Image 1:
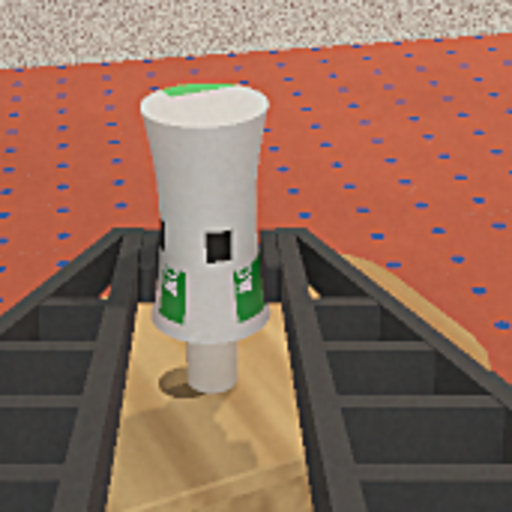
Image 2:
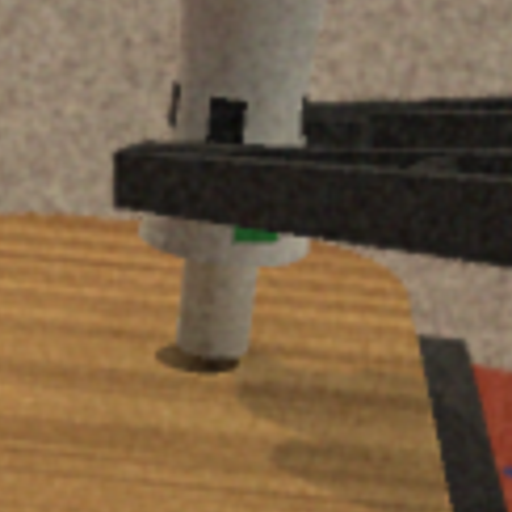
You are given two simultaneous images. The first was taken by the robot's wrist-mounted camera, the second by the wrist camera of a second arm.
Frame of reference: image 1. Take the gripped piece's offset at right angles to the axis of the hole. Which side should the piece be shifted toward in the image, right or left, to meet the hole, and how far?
Left, 3 mm
